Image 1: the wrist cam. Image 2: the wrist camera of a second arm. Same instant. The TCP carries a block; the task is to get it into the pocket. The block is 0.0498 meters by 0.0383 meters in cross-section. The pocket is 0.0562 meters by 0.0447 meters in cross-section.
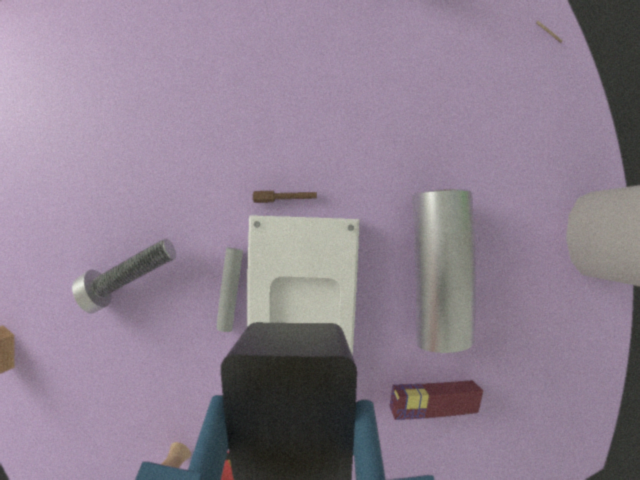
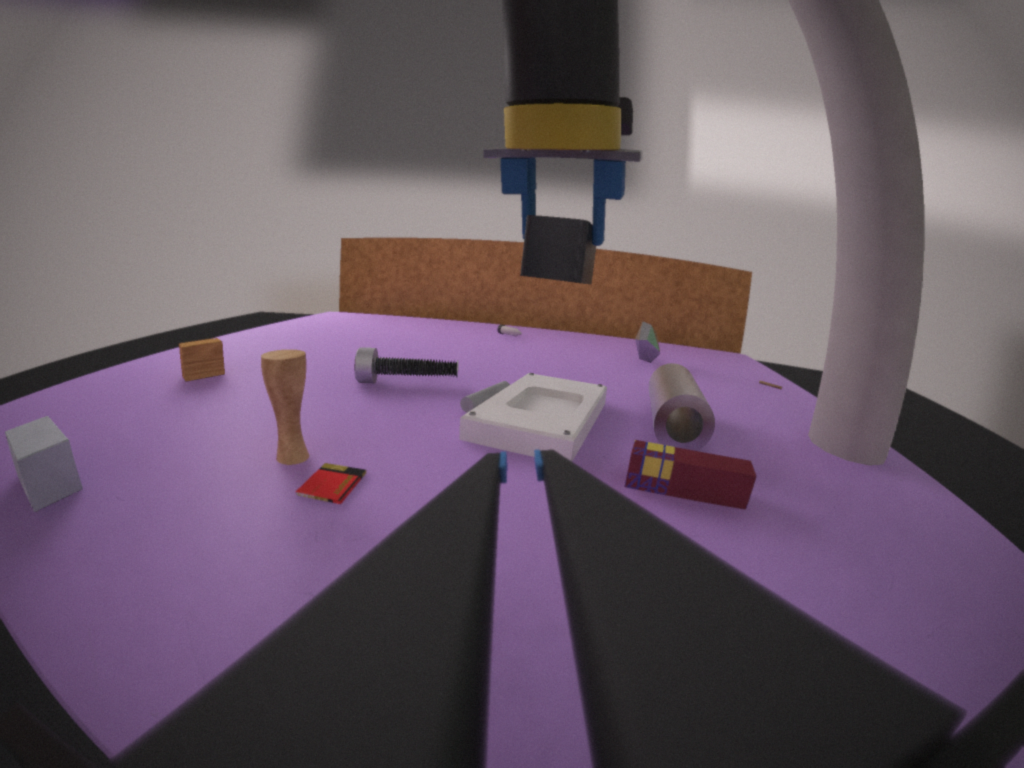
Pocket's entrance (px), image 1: (304, 320)
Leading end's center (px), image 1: (294, 381)
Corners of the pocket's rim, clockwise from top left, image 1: (270, 275), (341, 278), (337, 362), (269, 359)
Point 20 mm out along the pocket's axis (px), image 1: (302, 329)
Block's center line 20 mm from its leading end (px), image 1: (292, 405)
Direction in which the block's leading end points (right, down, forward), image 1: [-0.03, 0.01, 1.00]
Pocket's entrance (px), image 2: (547, 400)
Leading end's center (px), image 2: (557, 280)
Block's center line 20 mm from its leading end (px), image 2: (561, 249)
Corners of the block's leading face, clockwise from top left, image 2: (517, 275), (539, 277), (592, 284), (580, 283)
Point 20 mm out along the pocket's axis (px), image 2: (550, 372)
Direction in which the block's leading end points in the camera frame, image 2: [-0.11, 0.96, 0.26]
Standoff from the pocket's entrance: 82.2 mm
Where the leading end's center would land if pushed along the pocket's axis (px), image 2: (546, 401)
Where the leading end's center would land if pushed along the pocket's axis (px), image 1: (304, 326)
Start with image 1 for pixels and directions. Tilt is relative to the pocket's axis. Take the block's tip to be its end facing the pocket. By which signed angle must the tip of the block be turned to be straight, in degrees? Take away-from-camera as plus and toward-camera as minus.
-2°
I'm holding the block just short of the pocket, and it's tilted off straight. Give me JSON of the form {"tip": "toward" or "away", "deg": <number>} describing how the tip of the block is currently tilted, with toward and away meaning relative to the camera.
{"tip": "away", "deg": 2}
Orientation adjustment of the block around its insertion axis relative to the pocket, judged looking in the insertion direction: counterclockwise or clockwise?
clockwise
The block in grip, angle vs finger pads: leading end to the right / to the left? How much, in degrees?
2° left
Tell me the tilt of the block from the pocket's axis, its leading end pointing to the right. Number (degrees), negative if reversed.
-1
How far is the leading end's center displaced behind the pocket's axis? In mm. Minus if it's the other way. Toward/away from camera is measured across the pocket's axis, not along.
+3.4
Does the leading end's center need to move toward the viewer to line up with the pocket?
Yes
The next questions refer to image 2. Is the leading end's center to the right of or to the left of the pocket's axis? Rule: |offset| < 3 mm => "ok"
ok
